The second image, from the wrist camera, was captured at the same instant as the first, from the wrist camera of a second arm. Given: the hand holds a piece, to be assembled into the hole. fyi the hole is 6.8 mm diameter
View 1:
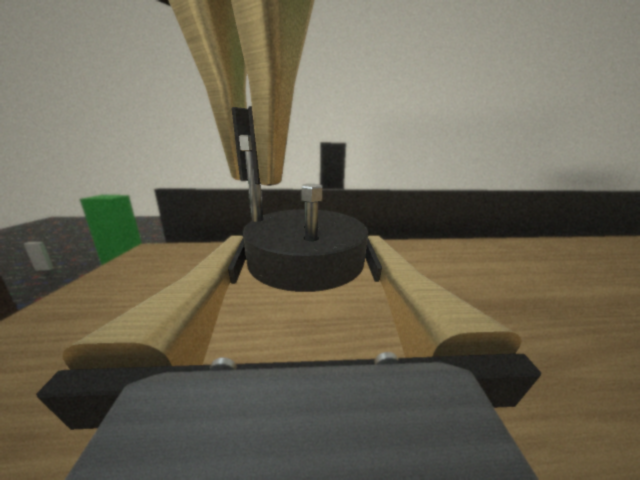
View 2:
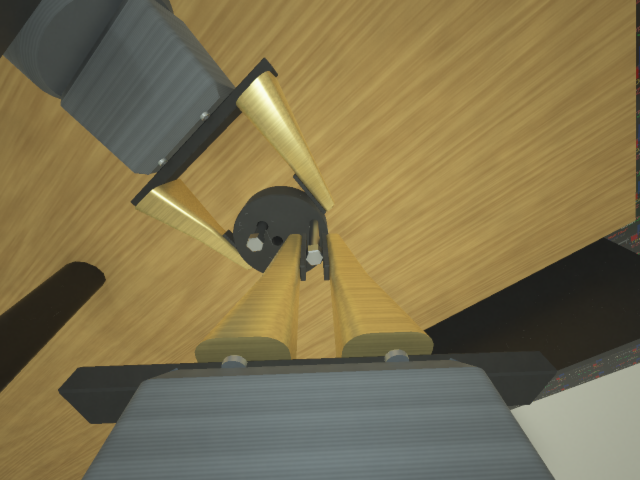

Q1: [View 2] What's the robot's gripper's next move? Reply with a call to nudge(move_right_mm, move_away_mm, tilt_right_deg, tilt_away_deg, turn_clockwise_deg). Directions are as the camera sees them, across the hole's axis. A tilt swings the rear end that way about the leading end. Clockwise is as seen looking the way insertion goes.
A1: nudge(-20.2, 16.2, 0, 0, 0)
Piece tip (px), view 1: [257, 219]
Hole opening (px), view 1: [311, 227]
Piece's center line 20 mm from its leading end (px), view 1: [253, 177]
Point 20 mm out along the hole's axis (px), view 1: [311, 184]
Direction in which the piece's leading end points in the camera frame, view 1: [-0.03, 0.91, 0.42]
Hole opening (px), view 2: [277, 241]
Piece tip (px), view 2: [313, 223]
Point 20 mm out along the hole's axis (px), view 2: [272, 259]
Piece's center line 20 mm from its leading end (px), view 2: [314, 240]
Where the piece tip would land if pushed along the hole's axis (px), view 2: [313, 221]
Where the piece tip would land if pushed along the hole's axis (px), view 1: [258, 224]
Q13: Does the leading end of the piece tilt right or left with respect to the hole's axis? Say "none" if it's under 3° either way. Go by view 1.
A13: none
